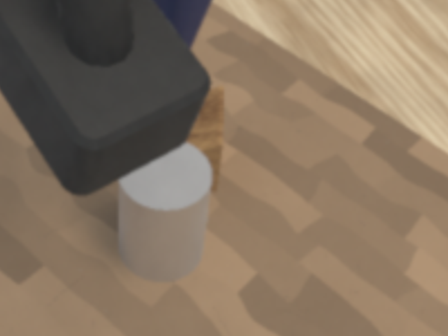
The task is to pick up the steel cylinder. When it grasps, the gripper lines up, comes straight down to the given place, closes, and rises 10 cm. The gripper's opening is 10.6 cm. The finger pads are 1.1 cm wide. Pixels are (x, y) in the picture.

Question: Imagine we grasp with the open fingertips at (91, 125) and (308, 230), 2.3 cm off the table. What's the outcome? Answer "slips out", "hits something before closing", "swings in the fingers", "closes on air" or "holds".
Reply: slips out
